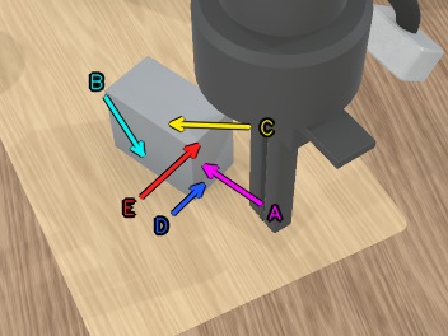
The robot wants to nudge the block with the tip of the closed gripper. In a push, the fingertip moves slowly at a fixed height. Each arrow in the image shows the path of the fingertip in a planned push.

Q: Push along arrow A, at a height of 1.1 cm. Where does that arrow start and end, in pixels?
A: From [260, 203] to [205, 166]

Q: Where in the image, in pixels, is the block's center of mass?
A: [171, 128]

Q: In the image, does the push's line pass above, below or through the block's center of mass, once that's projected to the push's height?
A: Through it

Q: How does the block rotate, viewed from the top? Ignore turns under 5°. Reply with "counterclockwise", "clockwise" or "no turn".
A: no turn
